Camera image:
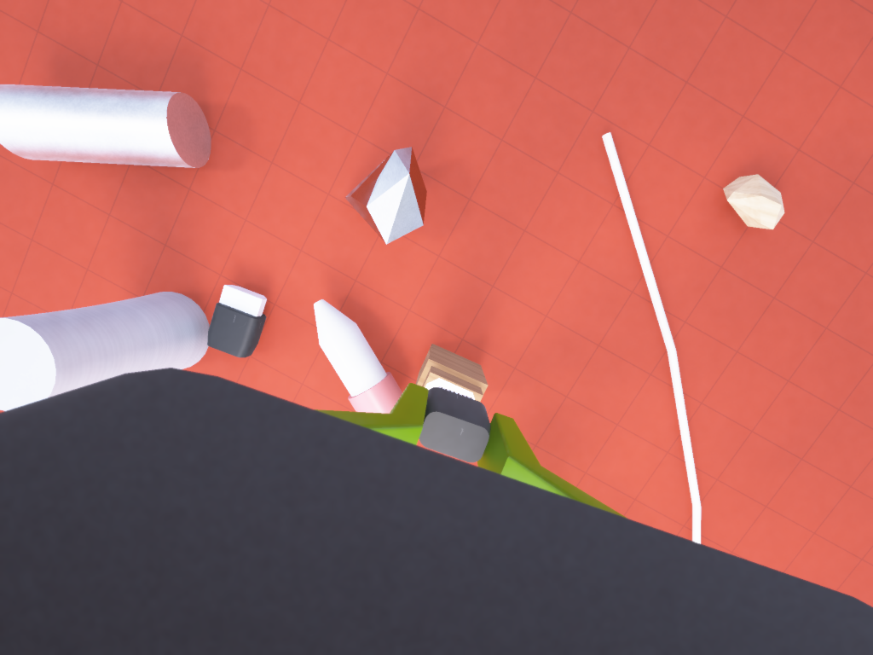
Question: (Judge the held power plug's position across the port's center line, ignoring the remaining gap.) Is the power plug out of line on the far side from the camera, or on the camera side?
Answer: On the camera side, 1 mm.
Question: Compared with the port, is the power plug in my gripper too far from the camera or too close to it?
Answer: It's too close to the camera.
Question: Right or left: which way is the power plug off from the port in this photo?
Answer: It's off to the right.
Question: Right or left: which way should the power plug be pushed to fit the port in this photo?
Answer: It should be pushed to the left.
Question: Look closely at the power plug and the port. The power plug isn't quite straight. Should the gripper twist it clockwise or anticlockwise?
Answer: clockwise
